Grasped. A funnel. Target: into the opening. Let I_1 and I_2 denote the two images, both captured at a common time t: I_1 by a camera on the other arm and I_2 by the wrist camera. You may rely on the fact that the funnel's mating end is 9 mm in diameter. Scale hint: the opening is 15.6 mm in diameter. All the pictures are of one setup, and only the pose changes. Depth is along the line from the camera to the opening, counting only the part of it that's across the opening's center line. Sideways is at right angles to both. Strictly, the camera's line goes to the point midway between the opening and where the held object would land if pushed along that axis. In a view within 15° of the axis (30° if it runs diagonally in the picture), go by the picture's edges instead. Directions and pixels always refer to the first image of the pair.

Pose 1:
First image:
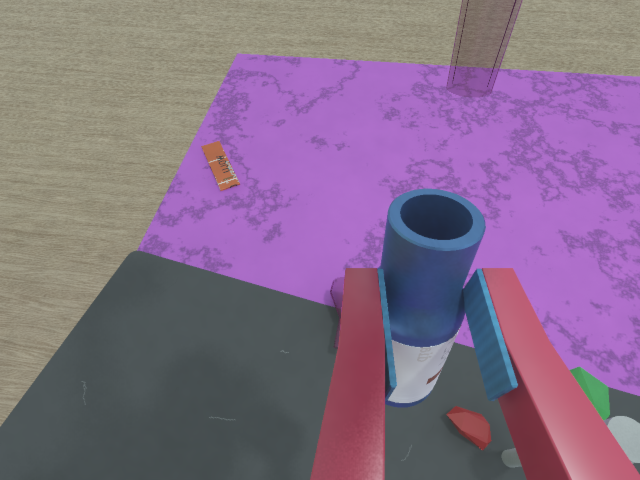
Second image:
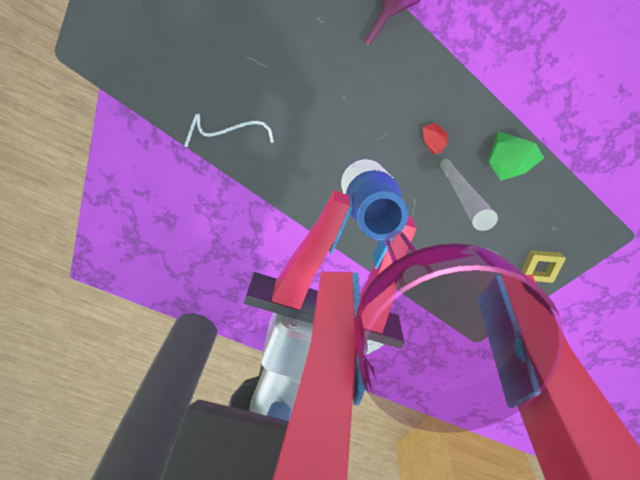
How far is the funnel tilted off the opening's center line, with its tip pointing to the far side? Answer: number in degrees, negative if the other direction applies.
0

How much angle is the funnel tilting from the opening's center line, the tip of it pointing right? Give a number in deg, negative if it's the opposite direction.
0

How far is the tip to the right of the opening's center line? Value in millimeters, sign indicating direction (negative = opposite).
0.0
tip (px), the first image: (468, 88)
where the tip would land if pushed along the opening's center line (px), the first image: (435, 215)

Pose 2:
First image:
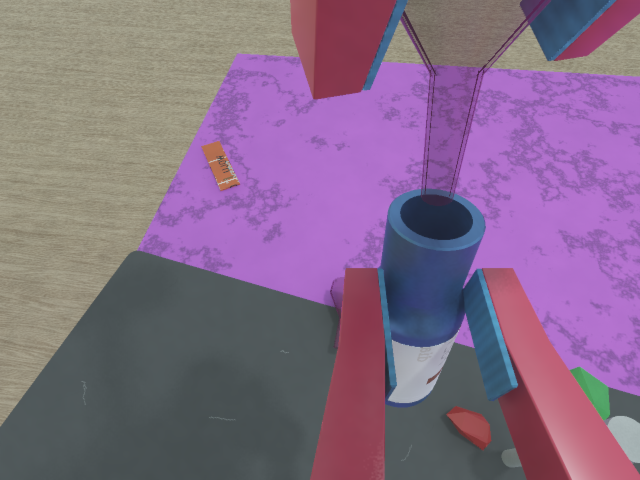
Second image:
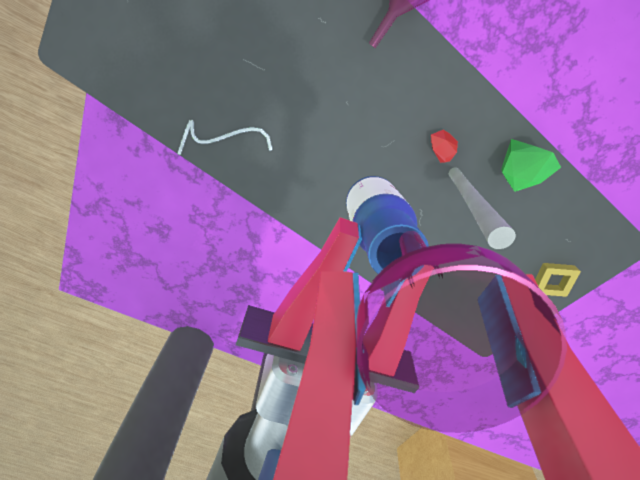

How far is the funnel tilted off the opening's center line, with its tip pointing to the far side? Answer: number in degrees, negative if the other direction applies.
3

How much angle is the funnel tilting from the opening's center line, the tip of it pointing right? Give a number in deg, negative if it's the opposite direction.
4
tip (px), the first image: (436, 195)
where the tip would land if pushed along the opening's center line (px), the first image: (436, 198)

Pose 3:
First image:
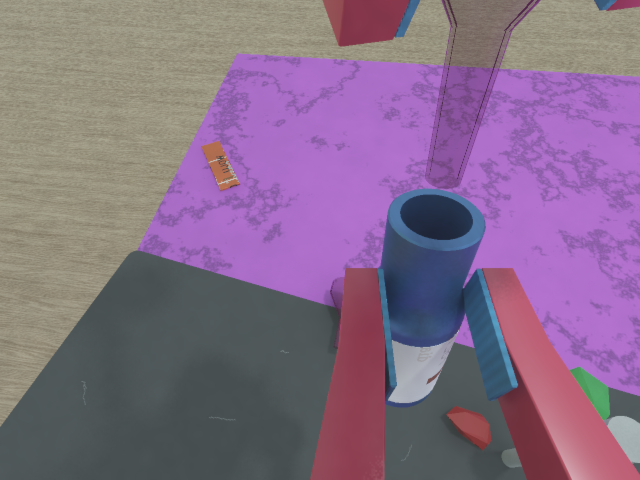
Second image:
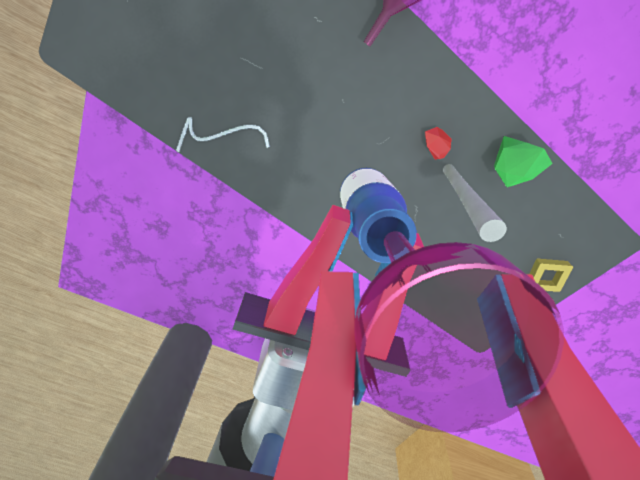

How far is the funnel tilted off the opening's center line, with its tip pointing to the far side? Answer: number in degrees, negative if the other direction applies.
0

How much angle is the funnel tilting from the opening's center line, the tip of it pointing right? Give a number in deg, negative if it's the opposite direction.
0

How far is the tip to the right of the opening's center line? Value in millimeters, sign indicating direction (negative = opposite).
-0.5
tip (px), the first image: (442, 178)
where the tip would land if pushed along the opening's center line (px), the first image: (434, 210)

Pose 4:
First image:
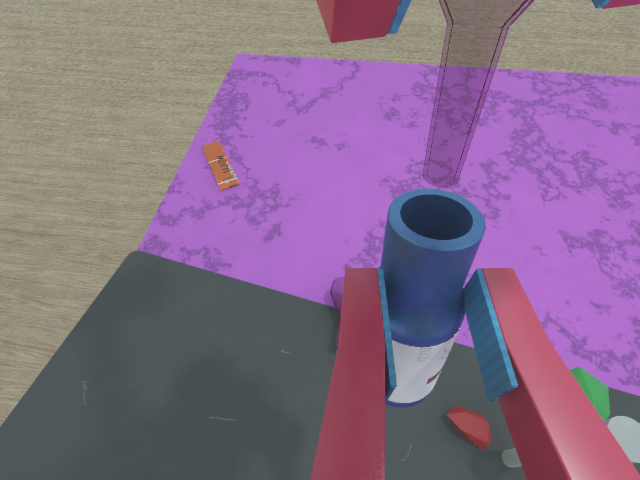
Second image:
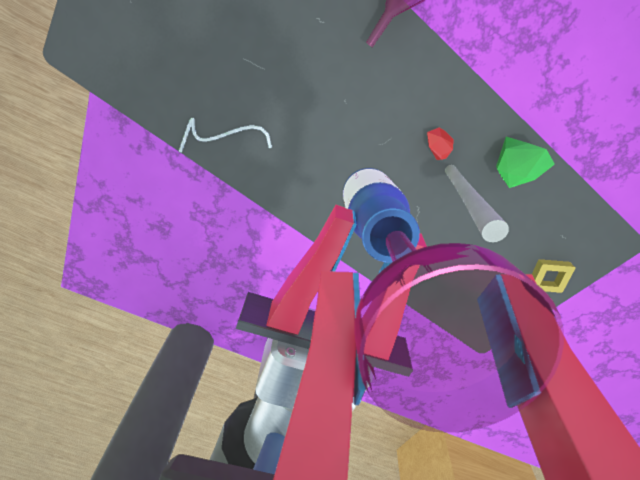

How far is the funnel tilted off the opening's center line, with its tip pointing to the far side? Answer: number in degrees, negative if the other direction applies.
0

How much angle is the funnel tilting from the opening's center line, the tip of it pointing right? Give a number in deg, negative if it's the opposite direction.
0

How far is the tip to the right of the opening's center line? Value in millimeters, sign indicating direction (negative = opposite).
-1.1
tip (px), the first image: (440, 176)
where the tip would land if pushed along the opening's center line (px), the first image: (431, 211)

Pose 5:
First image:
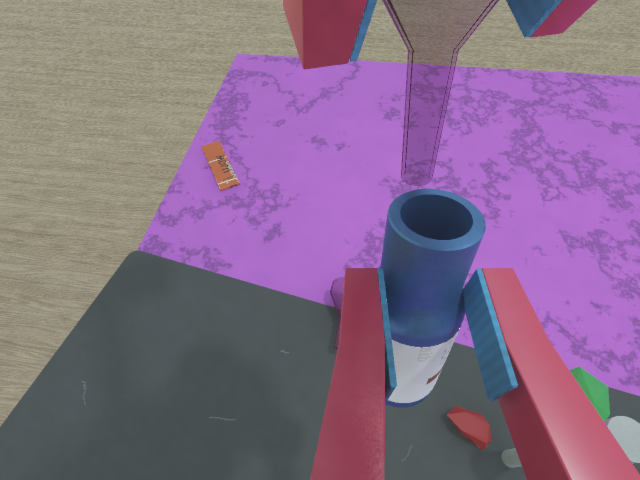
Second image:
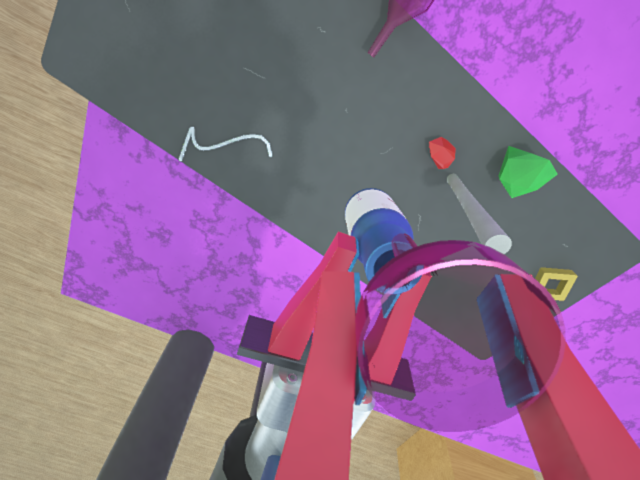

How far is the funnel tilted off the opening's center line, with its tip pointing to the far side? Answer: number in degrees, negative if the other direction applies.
0

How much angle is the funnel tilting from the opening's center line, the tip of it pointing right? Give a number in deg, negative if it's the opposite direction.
3

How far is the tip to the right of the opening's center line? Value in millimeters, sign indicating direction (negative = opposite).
-6.0
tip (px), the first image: (416, 177)
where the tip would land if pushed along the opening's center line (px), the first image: (414, 187)

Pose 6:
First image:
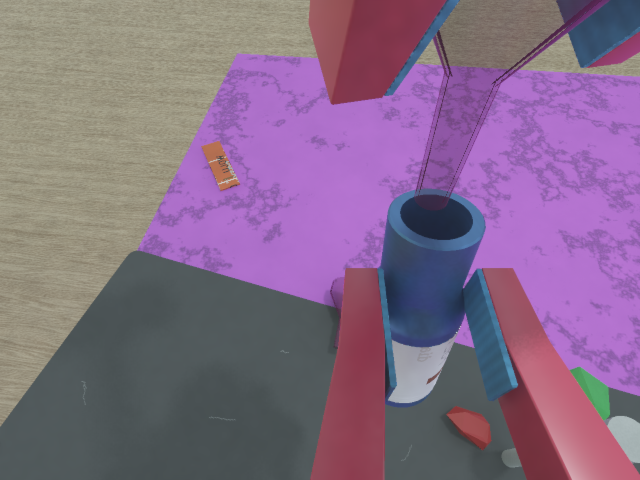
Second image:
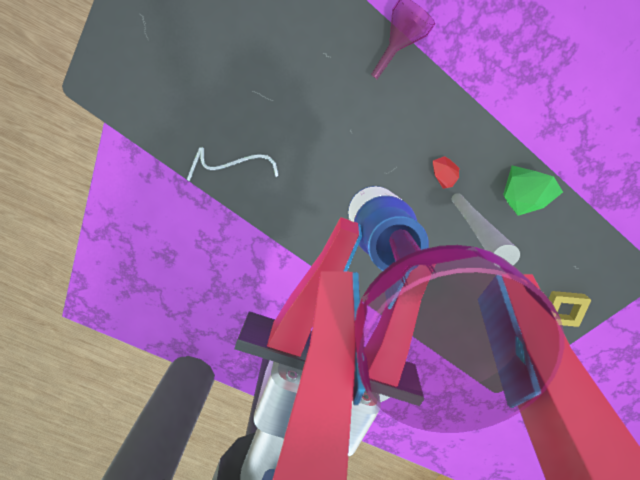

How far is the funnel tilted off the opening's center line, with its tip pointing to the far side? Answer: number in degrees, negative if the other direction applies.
6

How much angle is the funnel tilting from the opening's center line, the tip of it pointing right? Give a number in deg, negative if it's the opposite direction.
-4

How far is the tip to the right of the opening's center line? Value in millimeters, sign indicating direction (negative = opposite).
-1.9
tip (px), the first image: (430, 198)
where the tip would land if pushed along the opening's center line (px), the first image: (428, 207)
